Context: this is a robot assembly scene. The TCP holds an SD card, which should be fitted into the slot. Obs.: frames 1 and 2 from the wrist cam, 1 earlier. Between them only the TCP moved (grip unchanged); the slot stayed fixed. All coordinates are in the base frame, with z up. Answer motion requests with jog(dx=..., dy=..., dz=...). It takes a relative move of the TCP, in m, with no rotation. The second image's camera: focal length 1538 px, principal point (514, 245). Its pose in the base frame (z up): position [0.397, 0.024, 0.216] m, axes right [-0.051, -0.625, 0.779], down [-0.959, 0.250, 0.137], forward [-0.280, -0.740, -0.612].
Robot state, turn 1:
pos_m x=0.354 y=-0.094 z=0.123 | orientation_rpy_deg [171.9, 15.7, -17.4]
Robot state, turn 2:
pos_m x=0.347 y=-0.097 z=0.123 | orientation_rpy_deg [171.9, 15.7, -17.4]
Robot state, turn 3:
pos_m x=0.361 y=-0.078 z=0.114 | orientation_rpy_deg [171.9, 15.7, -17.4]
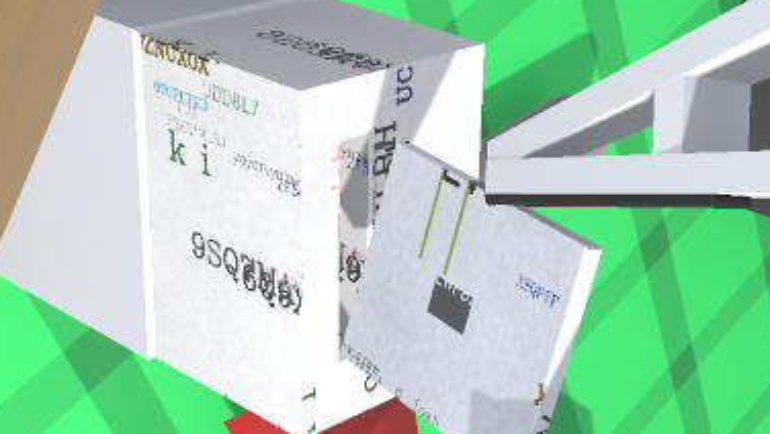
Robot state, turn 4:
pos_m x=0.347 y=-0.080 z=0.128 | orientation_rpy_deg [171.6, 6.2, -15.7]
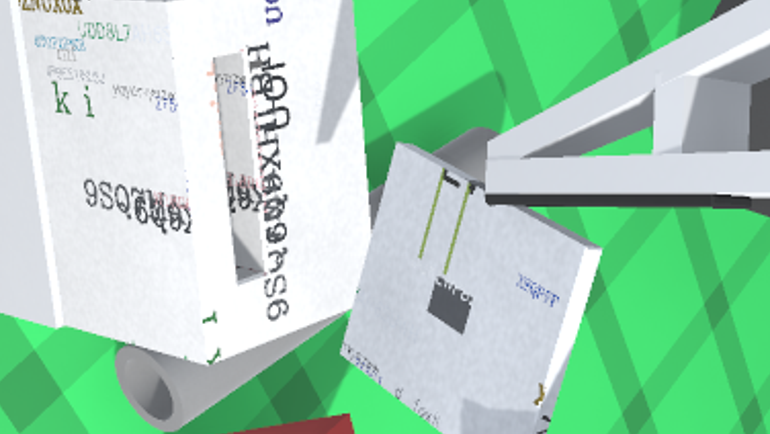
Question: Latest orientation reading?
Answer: [171.6, 6.2, -15.7]

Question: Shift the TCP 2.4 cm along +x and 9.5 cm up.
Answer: jog(dx=0.024, dy=0.000, dz=0.095)
